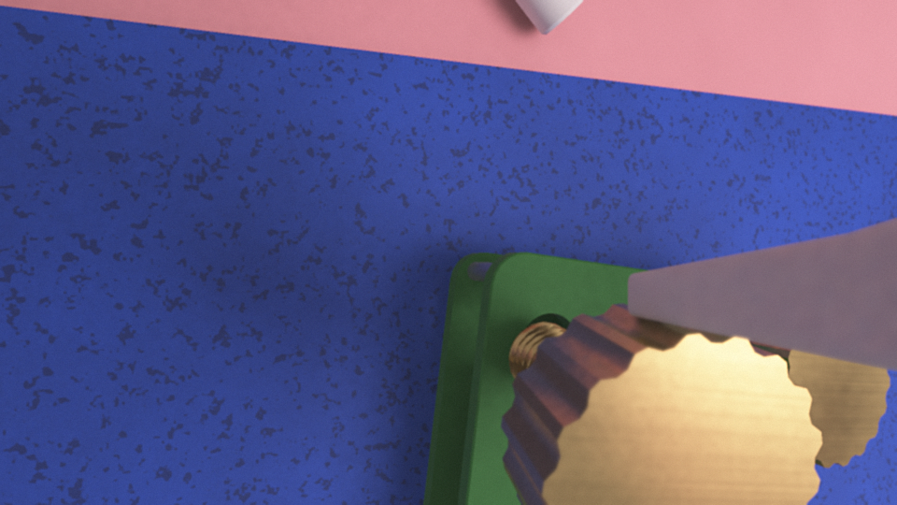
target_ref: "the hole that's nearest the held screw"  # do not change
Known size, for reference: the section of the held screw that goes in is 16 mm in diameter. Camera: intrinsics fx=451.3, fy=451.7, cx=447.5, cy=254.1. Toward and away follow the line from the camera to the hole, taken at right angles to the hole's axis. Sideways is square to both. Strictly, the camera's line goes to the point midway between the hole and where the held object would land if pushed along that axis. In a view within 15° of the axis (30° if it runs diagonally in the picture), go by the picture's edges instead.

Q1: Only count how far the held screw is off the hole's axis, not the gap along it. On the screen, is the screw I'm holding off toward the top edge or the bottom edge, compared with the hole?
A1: bottom
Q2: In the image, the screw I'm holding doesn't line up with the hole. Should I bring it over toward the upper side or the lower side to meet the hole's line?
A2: upper
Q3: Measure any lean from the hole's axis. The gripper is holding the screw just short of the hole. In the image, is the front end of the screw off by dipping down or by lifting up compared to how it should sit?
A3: up
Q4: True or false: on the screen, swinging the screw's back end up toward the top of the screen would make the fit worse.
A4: False
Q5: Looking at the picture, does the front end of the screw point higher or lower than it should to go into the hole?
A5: higher
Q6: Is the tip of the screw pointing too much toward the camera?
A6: No
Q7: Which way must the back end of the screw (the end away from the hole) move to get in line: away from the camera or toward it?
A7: Away from the camera
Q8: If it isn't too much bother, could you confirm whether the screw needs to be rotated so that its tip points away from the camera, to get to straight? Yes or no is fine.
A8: No
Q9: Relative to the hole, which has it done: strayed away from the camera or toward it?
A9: toward
